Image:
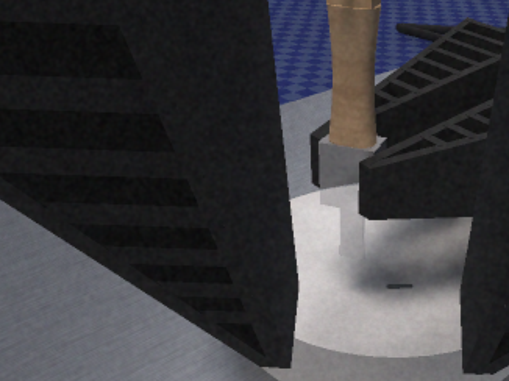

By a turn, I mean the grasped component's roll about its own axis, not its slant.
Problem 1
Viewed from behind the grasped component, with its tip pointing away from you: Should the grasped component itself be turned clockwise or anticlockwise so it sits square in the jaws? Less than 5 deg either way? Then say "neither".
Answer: clockwise
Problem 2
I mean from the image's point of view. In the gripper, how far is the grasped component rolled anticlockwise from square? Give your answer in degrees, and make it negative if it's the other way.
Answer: 32.0
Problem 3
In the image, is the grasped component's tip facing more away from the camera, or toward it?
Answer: away
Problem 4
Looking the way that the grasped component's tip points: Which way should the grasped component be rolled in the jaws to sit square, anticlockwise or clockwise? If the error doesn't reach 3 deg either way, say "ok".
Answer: clockwise
